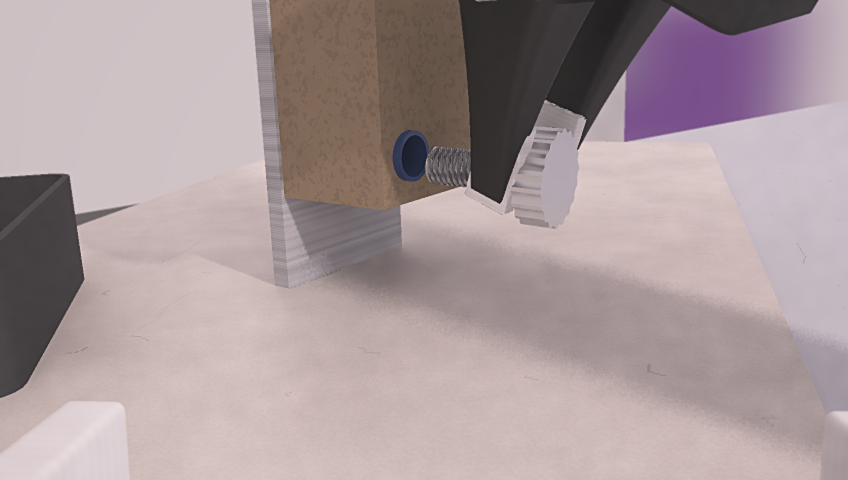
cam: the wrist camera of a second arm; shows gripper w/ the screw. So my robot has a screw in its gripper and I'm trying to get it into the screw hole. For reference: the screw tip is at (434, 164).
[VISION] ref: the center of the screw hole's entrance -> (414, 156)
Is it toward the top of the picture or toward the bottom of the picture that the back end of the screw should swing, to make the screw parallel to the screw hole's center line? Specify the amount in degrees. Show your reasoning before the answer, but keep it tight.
Tip at (434, 164)
30 mm back along its center line: (522, 174)
If it were straight, that would be at (518, 171)
The difference has a component of 2.8 px toward the bottom of the picture
At about 3.45 px/mm, that's 2.8 / 3.45 = 0.8 mm
Its back end leans asin(0.8 / 30) = 2° that way, so its tip points toward the top of the picture
=> Up, 2 degrees

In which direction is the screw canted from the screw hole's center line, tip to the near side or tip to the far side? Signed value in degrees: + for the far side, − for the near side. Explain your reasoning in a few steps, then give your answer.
Tip at (434, 164)
30 mm back along its center line: (522, 174)
If it were straight, that would be at (518, 171)
The difference has a component of 5.0 px to the far side
At about 1.69 px/mm, that's 5.0 / 1.69 = 3.0 mm
Its back end leans asin(3.0 / 30) = 6° that way, so its tip points to the near side
=> -6

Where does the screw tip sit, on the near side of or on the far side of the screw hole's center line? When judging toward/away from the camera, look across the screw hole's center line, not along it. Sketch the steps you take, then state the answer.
Tip at (434, 164), screw hole at (414, 156)
Gap along the axis ≈ 3.8 mm
Pushed straight in, it lands at (424, 163)
Its miss has a component of 10.6 px to the far side
Scale that way ≈ 1.91 px/mm
Offset = 10.6 / 1.91 = 5.5 mm
=> Far side

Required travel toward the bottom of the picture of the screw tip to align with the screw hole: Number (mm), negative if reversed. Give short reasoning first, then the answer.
Tip at (434, 164), screw hole at (414, 156)
Gap along the axis ≈ 3.8 mm
Pushed straight in, it lands at (424, 163)
Its miss has a component of 6.8 px toward the bottom of the picture
Scale that way ≈ 3.23 px/mm
Offset = 6.8 / 3.23 = 2.1 mm
=> -2.1
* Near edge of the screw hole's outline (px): (401, 155)
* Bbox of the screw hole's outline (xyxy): [401, 135, 426, 177]
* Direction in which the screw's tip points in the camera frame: [-0.86, -0.14, 0.49]
